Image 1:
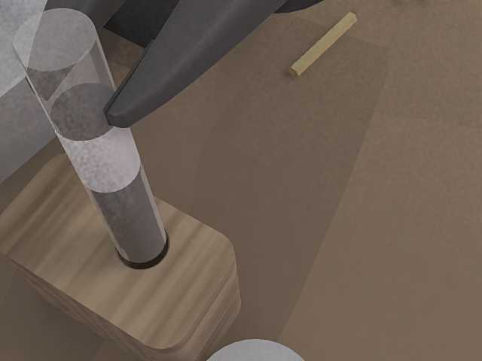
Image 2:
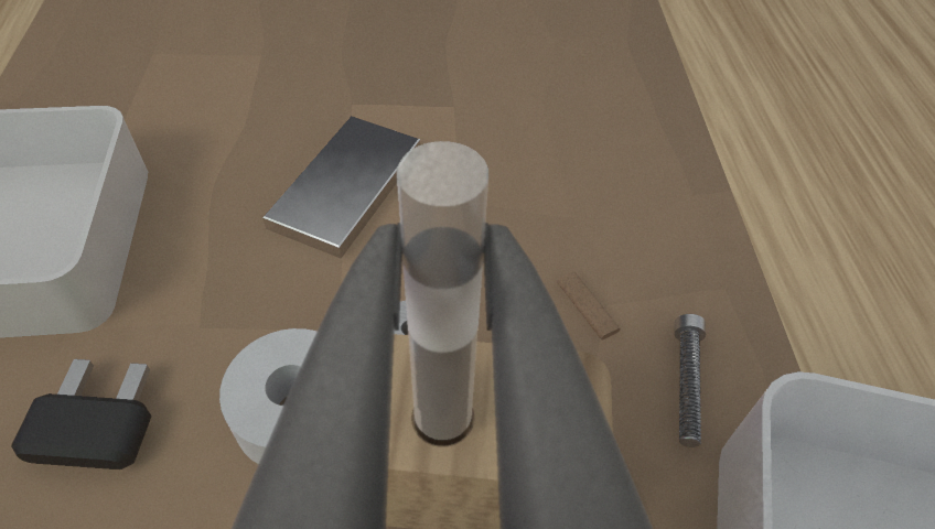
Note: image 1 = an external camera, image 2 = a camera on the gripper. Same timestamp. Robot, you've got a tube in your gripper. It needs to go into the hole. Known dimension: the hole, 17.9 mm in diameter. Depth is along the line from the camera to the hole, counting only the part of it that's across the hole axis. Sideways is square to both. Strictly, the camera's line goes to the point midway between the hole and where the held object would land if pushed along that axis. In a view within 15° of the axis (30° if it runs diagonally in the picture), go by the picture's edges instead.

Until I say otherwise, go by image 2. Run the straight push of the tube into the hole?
Yes. It's lined up and straight, so slide it straight in.
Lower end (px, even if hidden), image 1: (141, 240)
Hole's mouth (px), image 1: (142, 244)
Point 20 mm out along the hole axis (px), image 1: (131, 219)
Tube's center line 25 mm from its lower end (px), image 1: (127, 207)
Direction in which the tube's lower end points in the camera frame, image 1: [0.04, 0.50, 0.87]
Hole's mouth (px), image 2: (443, 417)
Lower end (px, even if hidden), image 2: (443, 414)
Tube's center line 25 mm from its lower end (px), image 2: (443, 373)
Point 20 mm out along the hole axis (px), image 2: (443, 385)
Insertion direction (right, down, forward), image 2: [-0.03, 0.62, 0.79]
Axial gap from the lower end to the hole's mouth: 0.26 cm
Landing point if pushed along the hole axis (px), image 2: (443, 418)
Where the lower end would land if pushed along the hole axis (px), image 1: (142, 243)
